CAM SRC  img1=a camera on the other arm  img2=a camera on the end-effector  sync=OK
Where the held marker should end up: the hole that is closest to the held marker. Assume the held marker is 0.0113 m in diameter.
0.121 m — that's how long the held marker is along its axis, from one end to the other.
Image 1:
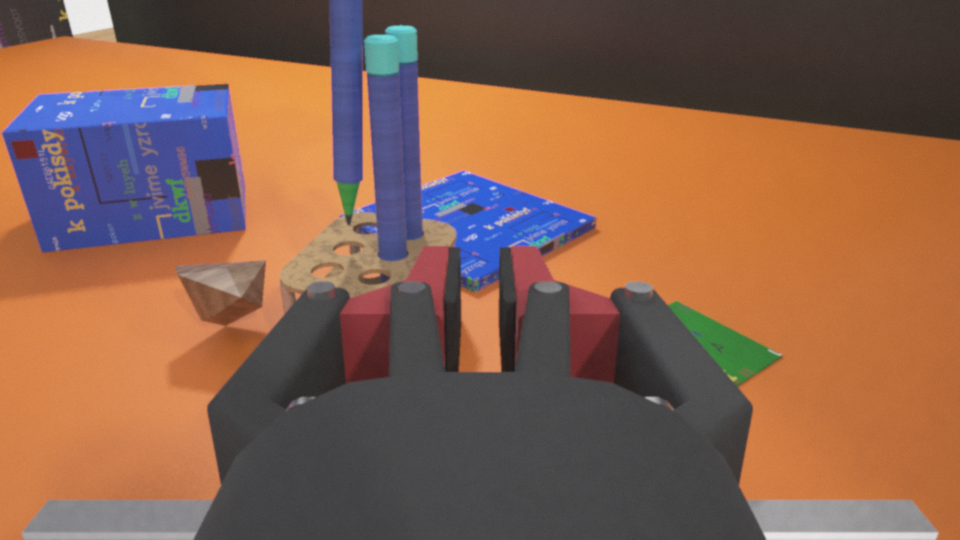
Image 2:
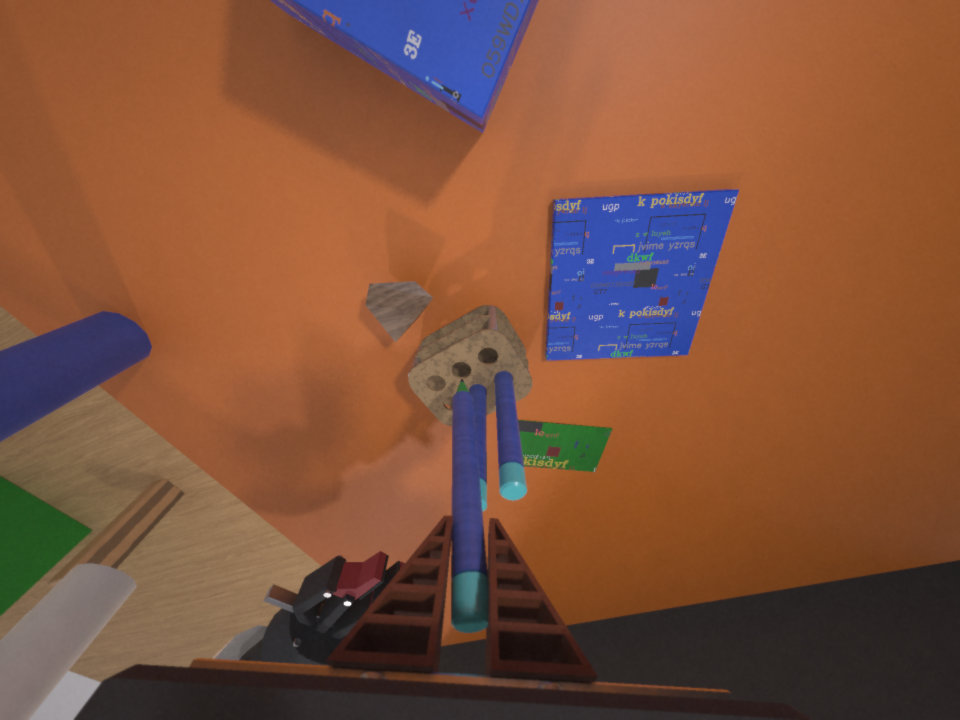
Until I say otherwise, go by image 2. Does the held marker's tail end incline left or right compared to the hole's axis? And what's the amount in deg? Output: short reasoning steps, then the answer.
Leading end at (462, 379)
50 mm back along its center line: (464, 440)
If it were straight, that would be at (455, 440)
The difference has a component of 8.8 px right
At about 2.17 px/mm, that's 8.8 / 2.17 = 4.1 mm
Its tail end leans asin(4.1 / 50) = 5° that way, so its leading end points left
So: Right, 5°
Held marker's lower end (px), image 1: (348, 224)
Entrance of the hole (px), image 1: (348, 247)
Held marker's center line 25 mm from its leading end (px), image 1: (348, 164)
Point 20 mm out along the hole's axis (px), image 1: (344, 202)
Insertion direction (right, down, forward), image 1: [-0.01, 0.87, 0.49]
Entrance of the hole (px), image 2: (461, 370)
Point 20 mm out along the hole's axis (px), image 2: (459, 389)
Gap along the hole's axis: 9.9 mm
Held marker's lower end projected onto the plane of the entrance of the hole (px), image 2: (463, 370)
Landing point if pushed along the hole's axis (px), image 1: (350, 247)
